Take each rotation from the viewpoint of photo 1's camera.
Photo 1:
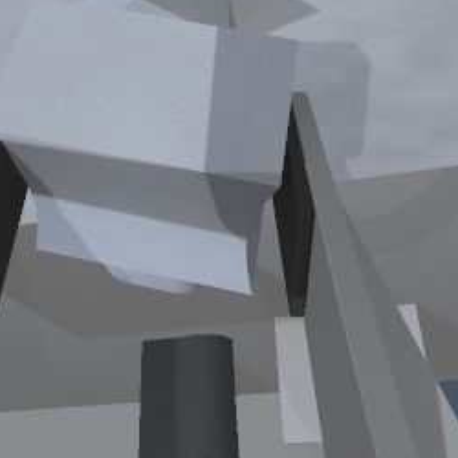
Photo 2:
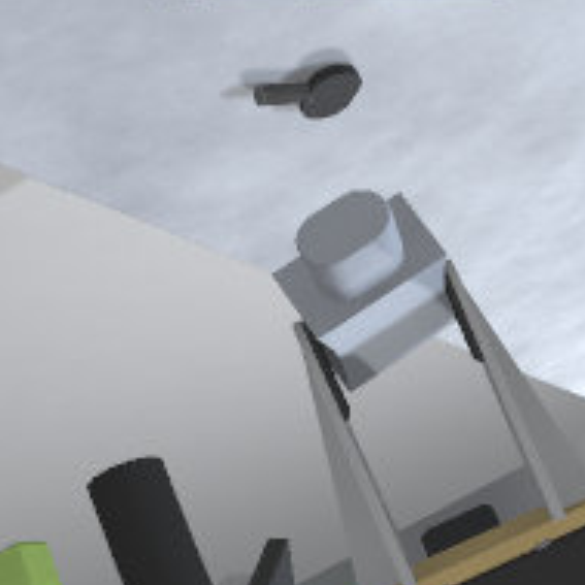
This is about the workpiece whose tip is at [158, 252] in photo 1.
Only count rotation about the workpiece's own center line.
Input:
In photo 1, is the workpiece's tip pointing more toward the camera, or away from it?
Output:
away
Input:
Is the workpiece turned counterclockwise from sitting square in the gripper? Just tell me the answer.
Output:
no
